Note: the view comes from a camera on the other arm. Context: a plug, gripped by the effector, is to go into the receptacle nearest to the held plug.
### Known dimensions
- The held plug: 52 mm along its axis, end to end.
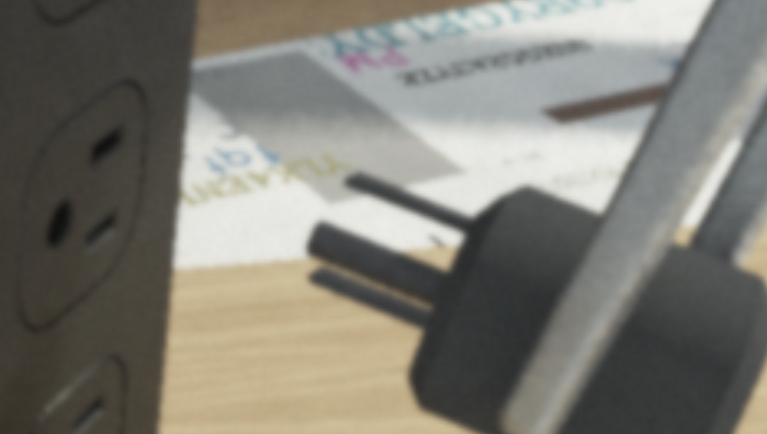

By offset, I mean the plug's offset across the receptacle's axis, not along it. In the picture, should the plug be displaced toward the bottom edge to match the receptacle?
Yes

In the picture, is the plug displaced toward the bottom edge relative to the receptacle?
No

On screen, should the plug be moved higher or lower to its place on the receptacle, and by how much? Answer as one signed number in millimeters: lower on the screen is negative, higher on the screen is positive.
-6.3 mm

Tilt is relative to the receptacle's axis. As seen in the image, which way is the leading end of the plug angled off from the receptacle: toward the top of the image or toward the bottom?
top

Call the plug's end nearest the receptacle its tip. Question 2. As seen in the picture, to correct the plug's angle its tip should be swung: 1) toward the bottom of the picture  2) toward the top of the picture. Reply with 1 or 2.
1

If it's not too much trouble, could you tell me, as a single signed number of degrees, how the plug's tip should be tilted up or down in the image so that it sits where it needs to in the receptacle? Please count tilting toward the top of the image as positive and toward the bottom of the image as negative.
-4°

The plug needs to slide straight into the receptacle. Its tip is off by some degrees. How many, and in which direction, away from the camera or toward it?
9 degrees, toward the camera.

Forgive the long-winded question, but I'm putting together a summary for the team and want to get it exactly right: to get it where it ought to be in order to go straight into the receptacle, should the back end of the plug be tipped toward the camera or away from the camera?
Toward
